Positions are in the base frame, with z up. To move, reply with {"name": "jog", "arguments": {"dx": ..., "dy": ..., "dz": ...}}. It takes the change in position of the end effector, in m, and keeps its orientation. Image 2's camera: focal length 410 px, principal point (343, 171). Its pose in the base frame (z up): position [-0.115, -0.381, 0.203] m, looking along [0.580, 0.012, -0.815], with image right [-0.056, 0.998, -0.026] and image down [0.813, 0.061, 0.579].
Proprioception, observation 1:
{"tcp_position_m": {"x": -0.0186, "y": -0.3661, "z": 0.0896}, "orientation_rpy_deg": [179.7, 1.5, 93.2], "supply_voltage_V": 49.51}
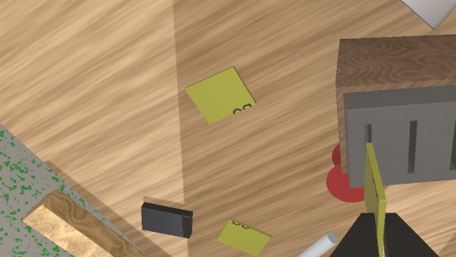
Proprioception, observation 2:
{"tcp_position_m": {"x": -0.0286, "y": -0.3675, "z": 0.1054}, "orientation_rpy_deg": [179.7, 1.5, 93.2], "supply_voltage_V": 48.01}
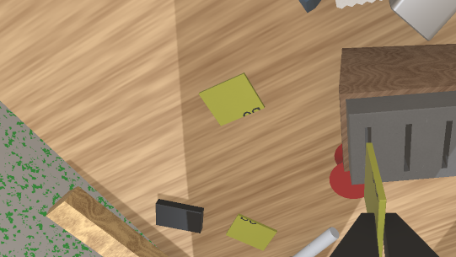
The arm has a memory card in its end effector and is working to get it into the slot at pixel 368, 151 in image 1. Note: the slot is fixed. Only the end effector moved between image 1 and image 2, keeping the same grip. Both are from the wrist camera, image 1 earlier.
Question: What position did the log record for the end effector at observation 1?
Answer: {"x": -0.0186, "y": -0.3661, "z": 0.0896}
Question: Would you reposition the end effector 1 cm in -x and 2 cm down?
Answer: {"name": "jog", "arguments": {"dx": -0.0100, "dy": 0.0000, "dz": -0.0200}}
